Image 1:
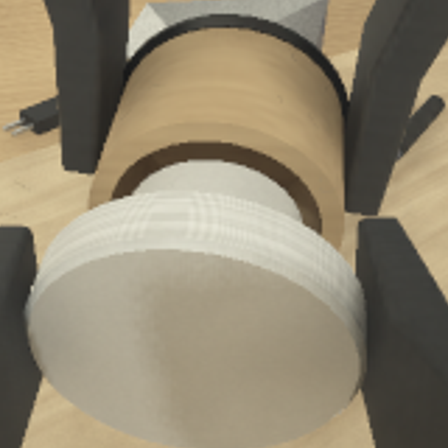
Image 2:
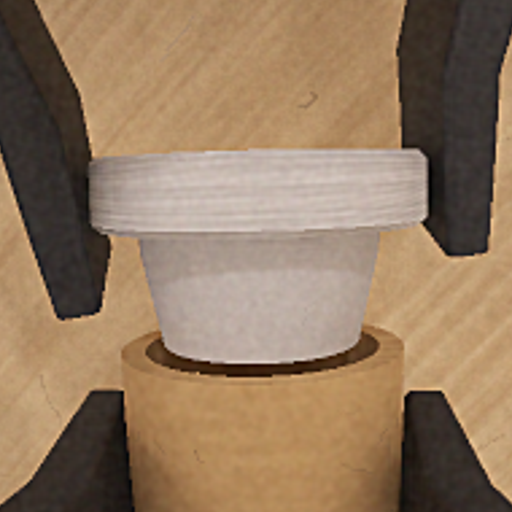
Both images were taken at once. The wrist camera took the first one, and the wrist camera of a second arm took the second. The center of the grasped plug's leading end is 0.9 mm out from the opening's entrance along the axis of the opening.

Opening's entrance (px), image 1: (214, 225)
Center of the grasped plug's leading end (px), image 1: (214, 229)
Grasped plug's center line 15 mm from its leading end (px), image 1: (202, 300)
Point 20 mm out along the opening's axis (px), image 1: (198, 322)
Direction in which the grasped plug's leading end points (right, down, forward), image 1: [0.13, -0.61, 0.78]
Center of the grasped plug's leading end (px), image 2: (261, 338)
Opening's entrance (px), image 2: (262, 344)
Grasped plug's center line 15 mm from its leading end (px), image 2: (259, 235)
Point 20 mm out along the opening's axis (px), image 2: (258, 207)
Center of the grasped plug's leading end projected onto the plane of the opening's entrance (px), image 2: (261, 344)
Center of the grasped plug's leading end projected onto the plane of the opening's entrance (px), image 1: (214, 225)
